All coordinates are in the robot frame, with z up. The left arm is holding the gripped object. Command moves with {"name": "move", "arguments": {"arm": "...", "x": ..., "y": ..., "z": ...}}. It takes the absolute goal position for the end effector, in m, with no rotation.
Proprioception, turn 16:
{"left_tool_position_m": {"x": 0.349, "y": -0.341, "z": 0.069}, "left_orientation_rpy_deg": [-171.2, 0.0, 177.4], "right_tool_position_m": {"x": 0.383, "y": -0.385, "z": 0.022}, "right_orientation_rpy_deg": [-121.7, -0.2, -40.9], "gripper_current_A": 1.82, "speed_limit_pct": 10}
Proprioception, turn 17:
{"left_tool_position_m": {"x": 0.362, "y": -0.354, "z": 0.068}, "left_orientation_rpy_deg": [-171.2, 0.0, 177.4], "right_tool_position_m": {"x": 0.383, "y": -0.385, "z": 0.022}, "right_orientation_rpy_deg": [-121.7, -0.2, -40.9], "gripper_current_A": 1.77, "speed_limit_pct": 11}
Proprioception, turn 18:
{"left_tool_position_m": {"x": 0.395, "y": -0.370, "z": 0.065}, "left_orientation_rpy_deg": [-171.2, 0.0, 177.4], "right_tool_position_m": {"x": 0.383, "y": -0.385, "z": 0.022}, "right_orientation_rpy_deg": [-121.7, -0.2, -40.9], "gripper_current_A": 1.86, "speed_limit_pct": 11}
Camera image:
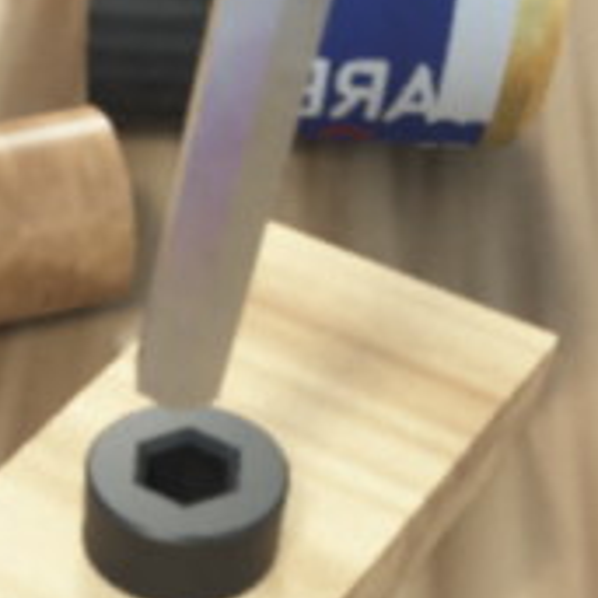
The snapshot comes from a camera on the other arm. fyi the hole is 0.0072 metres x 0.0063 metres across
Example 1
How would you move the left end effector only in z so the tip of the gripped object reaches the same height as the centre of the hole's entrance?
{"name": "move", "arguments": {"arm": "left", "x": 0.395, "y": -0.370, "z": 0.055}}
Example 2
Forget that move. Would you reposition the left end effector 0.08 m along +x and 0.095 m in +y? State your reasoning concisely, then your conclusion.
Now at {"x": 0.395, "y": -0.370, "z": 0.065}
Move by {"x": 0.080, "y": 0.095, "z": 0.000}
x: 0.395 + 0.080 = 0.475
y: -0.370 + 0.095 = -0.275
z: 0.065 + 0.000 = 0.065
So: {"name": "move", "arguments": {"arm": "left", "x": 0.475, "y": -0.275, "z": 0.065}}
